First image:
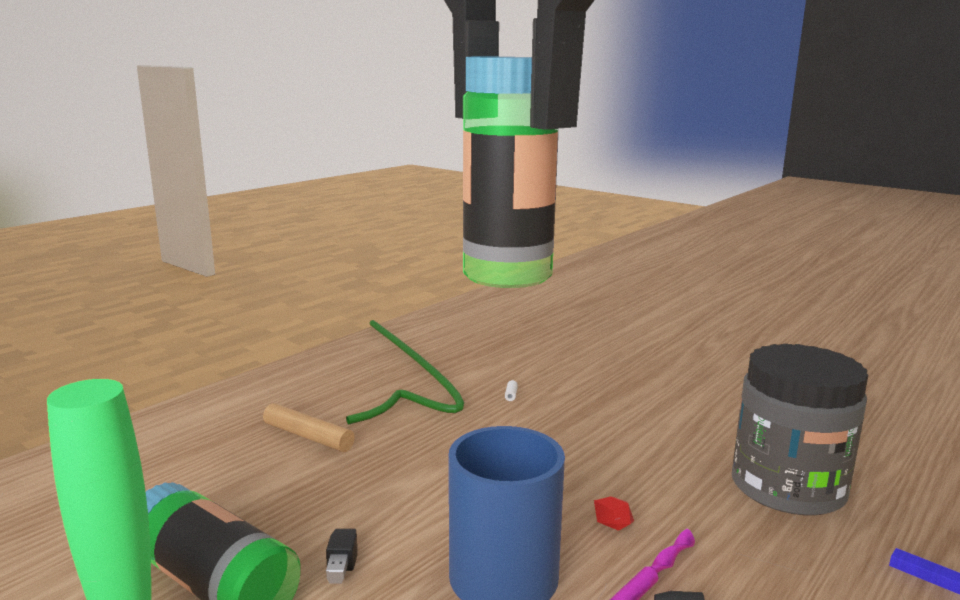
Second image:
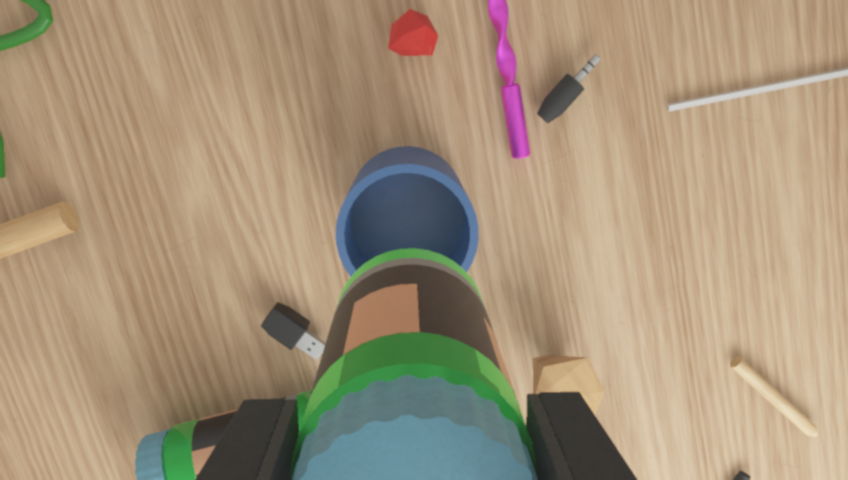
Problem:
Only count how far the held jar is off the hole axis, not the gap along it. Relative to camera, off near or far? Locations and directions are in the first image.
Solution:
Near
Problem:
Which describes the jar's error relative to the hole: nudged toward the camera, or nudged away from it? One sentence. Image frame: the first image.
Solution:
It's nudged toward the camera.
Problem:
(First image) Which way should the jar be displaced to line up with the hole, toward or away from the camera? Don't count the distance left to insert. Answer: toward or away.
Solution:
away
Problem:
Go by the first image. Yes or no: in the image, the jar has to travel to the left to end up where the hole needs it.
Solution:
No
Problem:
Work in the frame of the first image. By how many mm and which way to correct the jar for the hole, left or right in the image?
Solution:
1.2 mm right
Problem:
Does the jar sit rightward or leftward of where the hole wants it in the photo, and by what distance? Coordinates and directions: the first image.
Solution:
Leftward, 1.2 mm
